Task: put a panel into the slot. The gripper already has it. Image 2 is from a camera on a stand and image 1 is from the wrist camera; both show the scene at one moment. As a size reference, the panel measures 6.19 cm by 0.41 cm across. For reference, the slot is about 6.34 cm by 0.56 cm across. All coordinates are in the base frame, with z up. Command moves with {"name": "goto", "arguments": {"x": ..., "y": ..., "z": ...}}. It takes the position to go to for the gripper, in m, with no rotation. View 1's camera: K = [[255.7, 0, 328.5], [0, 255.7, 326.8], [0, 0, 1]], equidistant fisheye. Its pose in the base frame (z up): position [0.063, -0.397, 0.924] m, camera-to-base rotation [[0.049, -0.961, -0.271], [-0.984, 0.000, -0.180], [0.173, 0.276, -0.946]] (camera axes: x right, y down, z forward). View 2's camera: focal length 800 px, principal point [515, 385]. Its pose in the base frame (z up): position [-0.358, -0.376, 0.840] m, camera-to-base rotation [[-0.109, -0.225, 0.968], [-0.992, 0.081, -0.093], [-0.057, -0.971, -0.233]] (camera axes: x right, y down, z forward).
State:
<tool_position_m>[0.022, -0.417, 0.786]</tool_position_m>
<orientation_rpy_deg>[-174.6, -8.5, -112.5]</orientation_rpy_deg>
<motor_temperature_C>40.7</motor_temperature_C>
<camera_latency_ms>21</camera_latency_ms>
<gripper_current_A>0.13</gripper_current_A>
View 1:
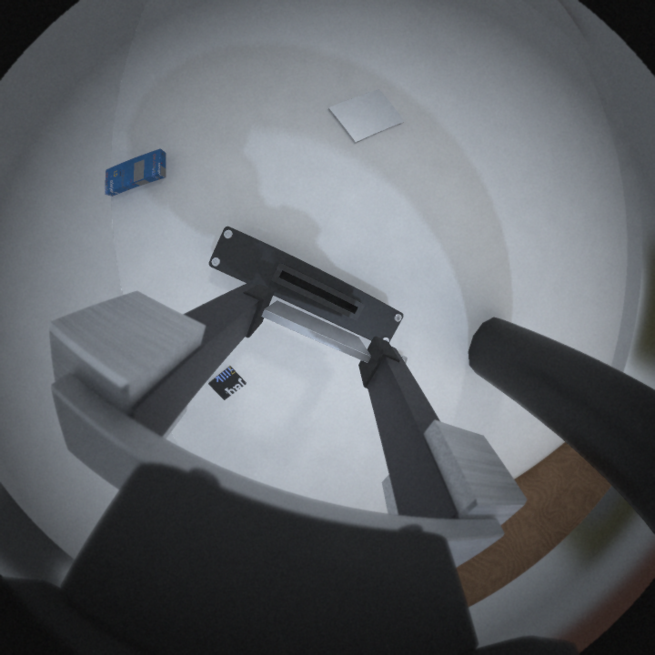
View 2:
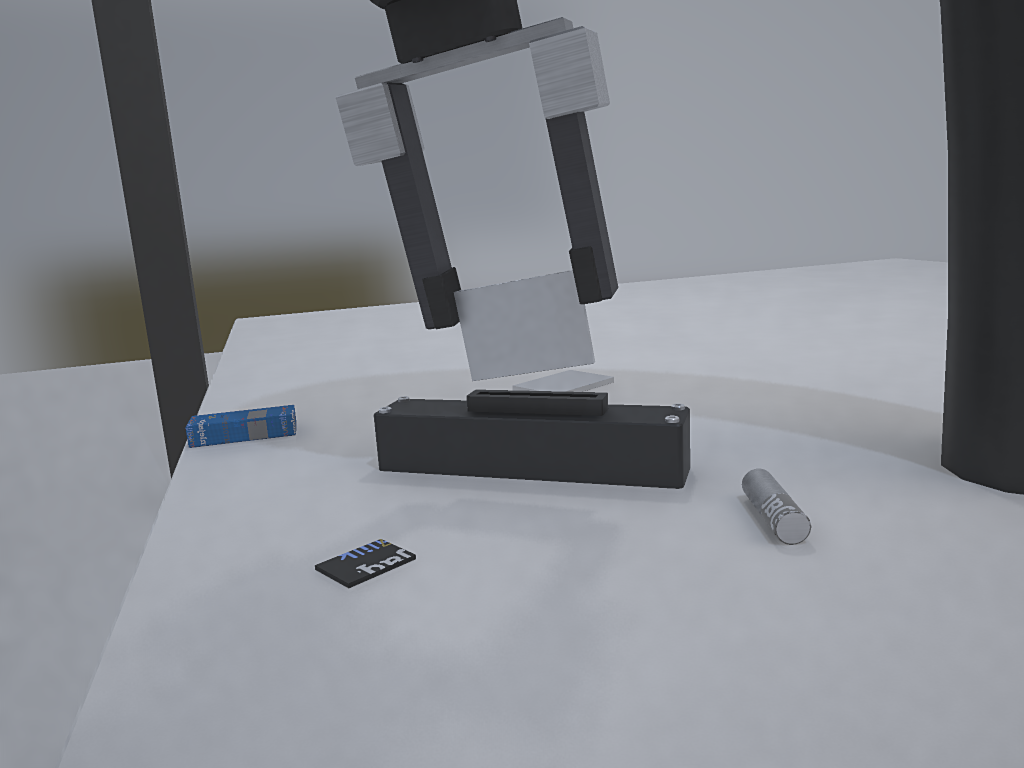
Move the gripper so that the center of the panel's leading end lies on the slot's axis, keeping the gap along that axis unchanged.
{"name": "goto", "arguments": {"x": 0.040, "y": -0.420, "z": 0.786}}
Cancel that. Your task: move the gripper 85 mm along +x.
{"name": "goto", "arguments": {"x": 0.107, "y": -0.417, "z": 0.786}}
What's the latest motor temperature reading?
40.7 C
